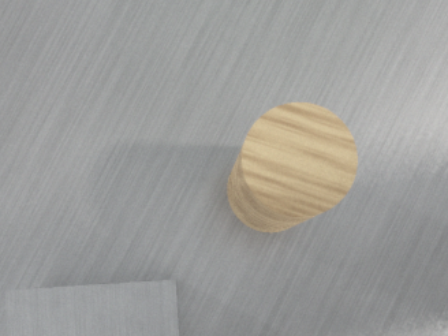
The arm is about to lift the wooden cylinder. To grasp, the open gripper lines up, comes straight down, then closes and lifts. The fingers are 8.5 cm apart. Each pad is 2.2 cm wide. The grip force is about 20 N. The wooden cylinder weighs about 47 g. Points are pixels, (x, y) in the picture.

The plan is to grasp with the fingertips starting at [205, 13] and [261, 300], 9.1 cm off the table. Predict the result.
The fingers miss it, and close on air.
